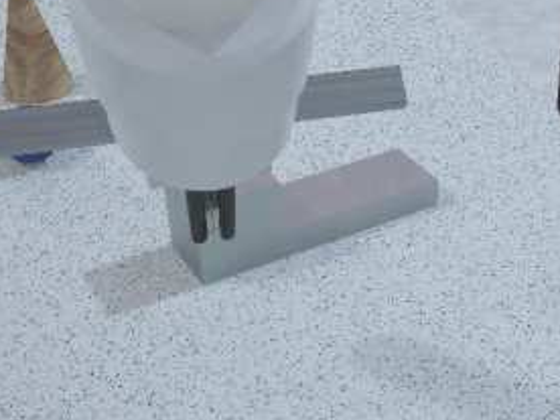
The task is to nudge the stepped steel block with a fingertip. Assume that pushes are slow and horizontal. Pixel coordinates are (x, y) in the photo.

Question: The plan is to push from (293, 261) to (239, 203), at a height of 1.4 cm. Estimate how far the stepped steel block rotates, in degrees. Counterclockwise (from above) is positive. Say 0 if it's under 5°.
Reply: -34
